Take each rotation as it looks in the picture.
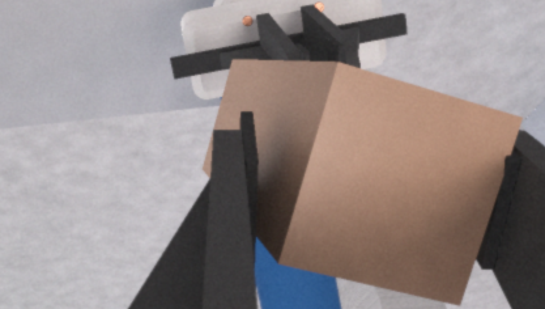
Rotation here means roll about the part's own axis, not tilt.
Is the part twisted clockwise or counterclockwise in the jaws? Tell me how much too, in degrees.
16° clockwise
